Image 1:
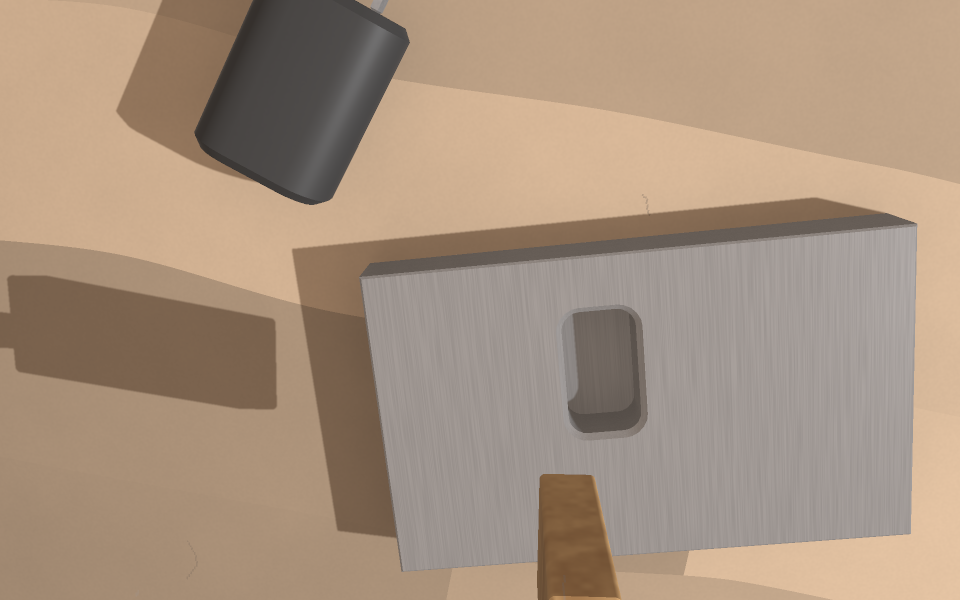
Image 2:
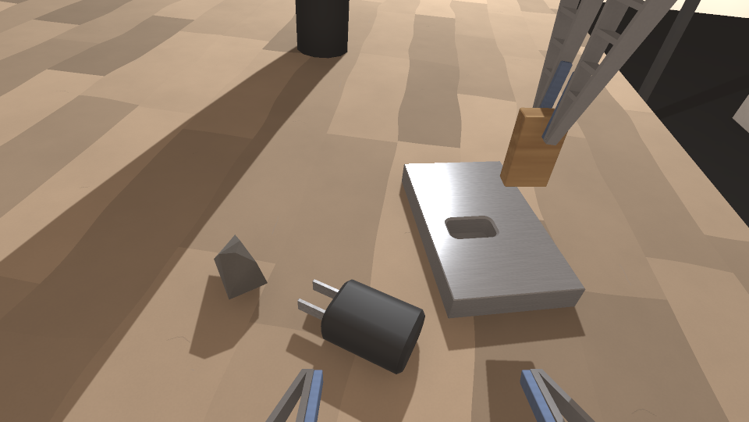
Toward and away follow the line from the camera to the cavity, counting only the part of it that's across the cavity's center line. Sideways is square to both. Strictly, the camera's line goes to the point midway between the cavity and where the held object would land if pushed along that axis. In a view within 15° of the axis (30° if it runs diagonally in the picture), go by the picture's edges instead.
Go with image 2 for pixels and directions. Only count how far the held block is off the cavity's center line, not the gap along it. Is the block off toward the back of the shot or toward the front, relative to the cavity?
Toward the front
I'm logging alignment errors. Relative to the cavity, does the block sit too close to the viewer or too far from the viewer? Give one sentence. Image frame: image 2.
It sits too close to the viewer.
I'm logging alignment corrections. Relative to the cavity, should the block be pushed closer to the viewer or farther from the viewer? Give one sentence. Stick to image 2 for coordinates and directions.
It should be pushed farther from the viewer.
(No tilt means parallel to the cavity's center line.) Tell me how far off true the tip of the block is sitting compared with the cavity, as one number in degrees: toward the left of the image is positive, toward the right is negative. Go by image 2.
-2°
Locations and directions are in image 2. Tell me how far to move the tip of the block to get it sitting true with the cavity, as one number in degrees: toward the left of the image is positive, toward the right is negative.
2°
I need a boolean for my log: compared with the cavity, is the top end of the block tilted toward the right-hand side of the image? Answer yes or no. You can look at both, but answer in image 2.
no
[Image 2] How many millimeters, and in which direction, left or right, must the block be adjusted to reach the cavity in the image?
16.7 mm, left
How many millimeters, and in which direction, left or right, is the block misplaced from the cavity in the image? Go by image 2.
16.7 mm, right
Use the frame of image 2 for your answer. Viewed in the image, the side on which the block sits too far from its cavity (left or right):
Right
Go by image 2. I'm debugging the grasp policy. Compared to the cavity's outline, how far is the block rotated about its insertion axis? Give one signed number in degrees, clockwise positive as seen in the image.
6°
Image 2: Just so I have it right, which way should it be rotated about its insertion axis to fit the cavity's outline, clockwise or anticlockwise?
Anticlockwise
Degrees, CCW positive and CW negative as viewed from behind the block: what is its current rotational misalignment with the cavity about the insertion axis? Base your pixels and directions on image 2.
-6°
